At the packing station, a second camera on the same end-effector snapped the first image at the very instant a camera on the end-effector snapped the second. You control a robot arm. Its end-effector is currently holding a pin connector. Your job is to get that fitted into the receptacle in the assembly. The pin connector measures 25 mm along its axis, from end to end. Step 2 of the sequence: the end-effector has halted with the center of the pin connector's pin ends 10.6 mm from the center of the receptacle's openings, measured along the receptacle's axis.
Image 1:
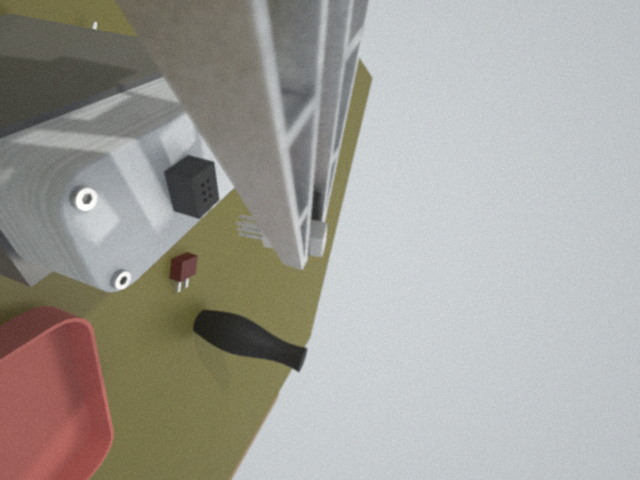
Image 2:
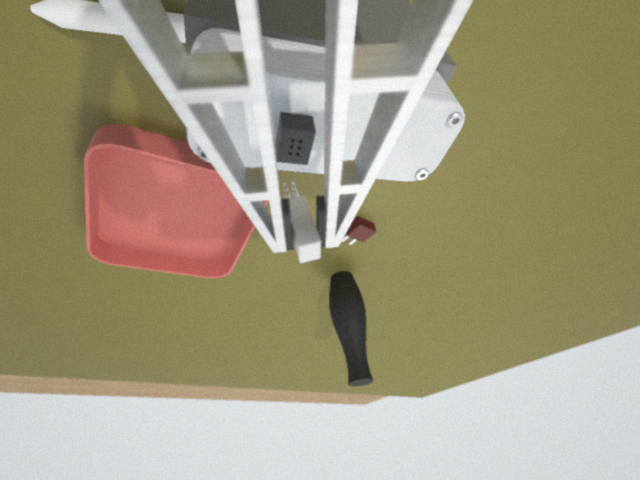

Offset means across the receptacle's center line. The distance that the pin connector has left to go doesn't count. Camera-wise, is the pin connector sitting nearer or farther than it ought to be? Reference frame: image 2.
farther
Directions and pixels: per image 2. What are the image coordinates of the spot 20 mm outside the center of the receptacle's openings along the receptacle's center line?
(300, 191)
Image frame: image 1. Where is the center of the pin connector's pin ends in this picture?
(239, 225)
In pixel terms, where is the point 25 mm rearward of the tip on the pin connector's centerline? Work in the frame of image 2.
(309, 251)
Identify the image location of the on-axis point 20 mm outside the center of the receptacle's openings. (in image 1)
(270, 208)
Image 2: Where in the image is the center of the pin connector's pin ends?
(289, 188)
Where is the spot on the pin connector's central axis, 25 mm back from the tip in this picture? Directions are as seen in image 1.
(323, 239)
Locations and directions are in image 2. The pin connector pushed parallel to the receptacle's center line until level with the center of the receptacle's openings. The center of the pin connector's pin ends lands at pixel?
(287, 166)
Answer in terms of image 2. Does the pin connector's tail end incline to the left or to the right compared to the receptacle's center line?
right
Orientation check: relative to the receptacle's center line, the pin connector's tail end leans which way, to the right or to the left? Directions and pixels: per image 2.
right
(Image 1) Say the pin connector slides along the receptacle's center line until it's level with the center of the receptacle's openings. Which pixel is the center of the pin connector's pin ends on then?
(207, 215)
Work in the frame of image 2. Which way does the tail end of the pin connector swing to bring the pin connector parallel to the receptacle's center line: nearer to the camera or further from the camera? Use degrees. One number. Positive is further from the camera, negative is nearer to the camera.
-2
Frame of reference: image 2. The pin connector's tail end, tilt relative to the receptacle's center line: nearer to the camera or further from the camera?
further
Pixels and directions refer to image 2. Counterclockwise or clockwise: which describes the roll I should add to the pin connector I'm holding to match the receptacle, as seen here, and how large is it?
Clockwise, 12°.
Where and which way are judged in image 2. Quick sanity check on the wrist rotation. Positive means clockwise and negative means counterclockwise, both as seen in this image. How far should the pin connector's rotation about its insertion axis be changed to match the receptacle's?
12°
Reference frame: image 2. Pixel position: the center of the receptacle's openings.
(295, 147)
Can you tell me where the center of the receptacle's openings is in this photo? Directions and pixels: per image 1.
(206, 190)
